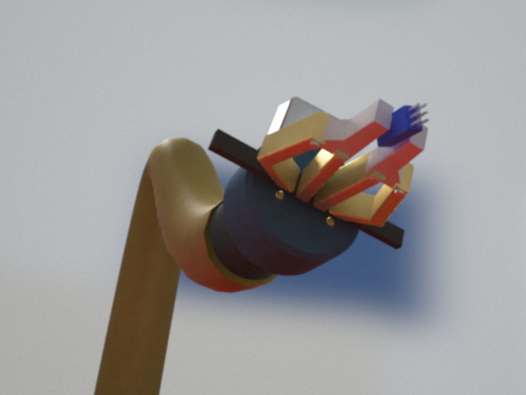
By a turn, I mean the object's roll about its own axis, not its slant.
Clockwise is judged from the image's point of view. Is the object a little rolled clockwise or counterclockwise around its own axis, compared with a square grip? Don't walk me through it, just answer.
Counterclockwise

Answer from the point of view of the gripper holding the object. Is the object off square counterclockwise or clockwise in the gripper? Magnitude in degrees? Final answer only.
Clockwise, 27.0°

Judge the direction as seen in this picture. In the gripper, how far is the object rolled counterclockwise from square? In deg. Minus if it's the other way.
27.0

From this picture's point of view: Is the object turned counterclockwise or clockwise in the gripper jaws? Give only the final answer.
Counterclockwise
